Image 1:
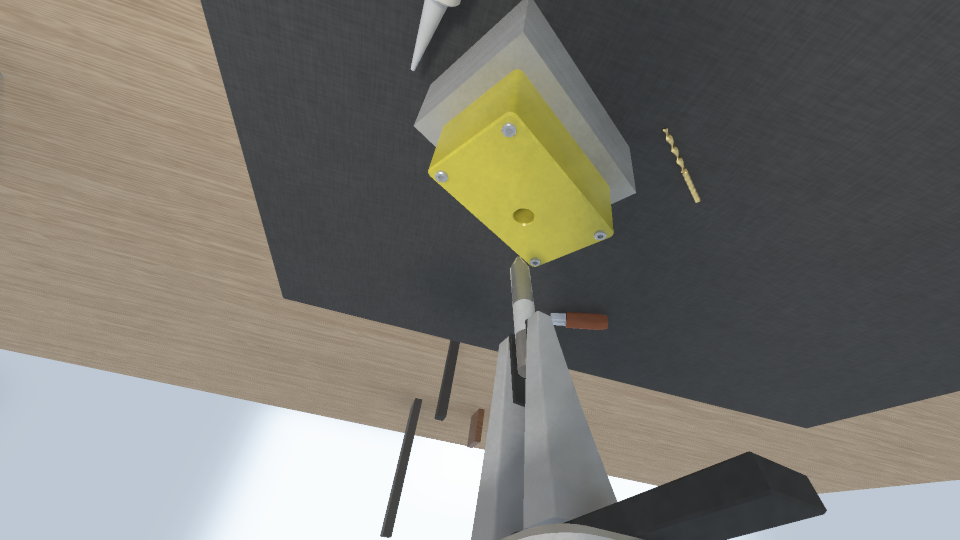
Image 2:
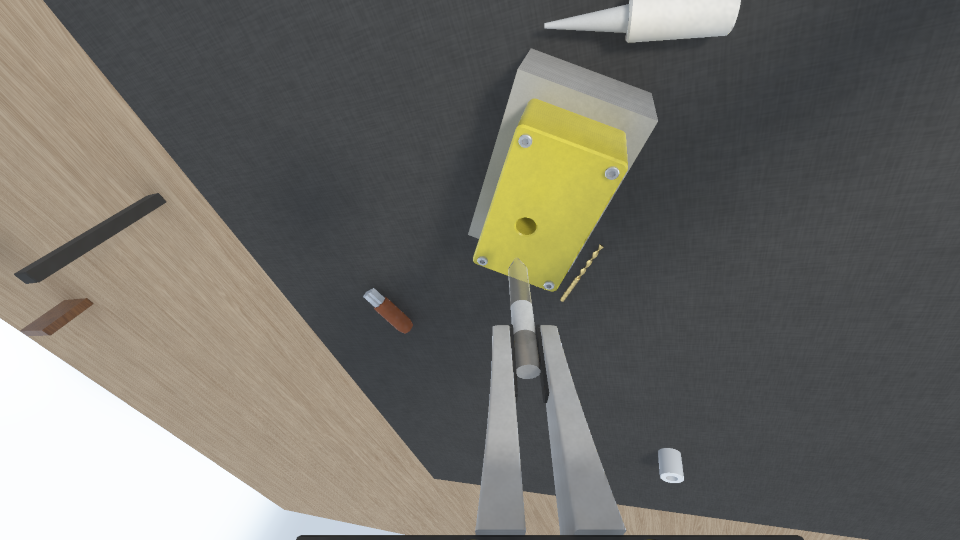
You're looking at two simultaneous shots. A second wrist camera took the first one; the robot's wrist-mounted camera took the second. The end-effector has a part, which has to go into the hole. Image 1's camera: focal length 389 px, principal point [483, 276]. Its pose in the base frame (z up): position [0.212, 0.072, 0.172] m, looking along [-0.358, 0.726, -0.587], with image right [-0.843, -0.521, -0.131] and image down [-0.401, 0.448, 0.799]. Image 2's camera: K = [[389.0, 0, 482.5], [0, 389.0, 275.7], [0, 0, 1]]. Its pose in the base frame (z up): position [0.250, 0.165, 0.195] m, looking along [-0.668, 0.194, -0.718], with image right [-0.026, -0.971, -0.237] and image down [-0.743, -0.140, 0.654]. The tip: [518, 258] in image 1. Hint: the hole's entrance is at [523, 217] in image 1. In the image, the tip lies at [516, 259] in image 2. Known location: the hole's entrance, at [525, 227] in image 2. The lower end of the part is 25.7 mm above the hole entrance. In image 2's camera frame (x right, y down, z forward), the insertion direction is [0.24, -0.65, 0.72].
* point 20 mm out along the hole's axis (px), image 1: [520, 249]
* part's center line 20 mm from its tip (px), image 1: [521, 290]
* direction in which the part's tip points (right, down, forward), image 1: [0.00, -0.67, 0.74]
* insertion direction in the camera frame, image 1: [0.13, -0.80, 0.59]
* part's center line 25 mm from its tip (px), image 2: [520, 299]
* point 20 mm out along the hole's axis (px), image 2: [518, 252]
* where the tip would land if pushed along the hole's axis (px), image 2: [525, 226]
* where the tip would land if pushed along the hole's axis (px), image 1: [522, 216]
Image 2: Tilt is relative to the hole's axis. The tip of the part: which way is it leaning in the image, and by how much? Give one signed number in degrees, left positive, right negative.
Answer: 13.5°
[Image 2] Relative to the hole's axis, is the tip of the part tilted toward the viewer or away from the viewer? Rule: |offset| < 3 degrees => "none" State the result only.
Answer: none
